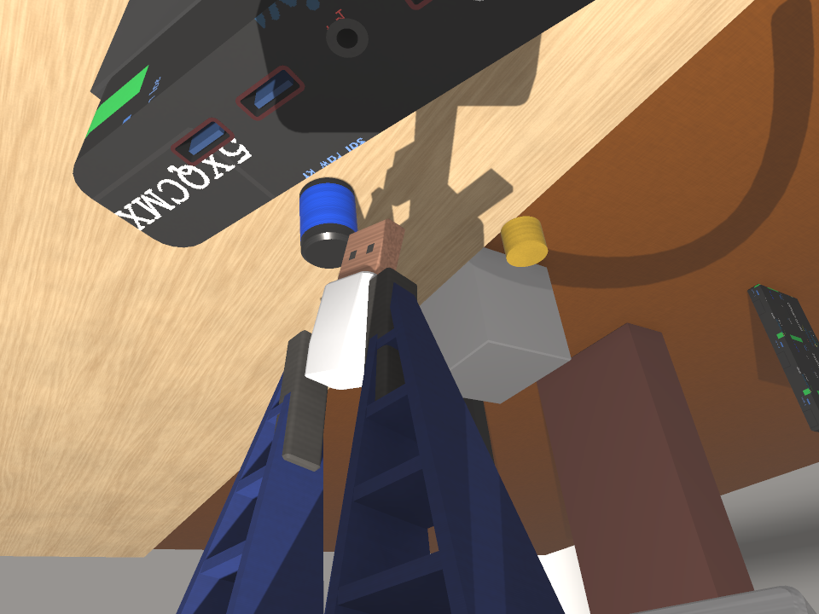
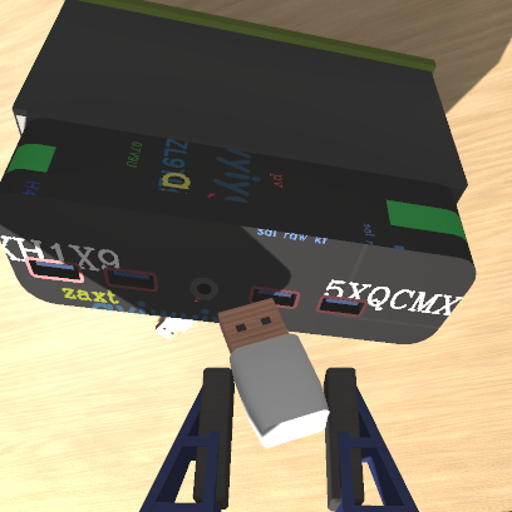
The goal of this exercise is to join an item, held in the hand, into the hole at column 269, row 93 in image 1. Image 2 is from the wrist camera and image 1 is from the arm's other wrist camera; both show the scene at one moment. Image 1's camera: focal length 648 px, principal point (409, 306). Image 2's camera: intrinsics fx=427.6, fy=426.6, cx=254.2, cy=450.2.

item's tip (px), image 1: (376, 231)
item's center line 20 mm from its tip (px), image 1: (353, 326)
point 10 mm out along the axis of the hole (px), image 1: (265, 124)
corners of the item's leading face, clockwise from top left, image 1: (349, 233), (388, 217), (406, 228), (366, 244)
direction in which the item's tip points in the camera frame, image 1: [0.19, -0.90, 0.39]
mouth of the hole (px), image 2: (274, 297)
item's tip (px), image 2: (245, 312)
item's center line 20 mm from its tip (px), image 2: (277, 386)
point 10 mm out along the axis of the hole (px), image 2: (274, 324)
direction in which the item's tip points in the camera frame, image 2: [-0.31, -0.85, 0.43]
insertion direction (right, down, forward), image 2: [0.02, -0.90, 0.44]
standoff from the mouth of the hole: 27.9 mm
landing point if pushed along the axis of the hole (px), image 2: (248, 225)
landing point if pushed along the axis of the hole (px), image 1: (375, 138)
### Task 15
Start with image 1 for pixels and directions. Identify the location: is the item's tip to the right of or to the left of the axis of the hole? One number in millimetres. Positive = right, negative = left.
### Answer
22.4
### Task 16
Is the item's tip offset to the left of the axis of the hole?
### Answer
no
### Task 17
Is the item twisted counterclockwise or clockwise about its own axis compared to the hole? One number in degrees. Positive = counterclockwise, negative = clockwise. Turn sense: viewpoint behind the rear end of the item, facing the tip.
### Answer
11.0
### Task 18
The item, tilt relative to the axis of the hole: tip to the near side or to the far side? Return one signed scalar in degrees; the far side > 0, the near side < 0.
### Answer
-15.6
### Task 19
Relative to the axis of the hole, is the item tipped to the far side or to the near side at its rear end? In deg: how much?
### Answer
15.6° to the far side
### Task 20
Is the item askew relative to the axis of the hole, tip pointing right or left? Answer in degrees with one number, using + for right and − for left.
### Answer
11.2
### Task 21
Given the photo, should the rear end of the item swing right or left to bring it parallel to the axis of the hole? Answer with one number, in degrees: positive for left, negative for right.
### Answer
-11.2
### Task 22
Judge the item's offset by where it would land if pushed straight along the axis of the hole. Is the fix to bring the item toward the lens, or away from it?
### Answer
Toward the lens, 8.4 mm.
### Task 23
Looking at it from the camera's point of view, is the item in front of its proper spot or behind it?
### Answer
behind
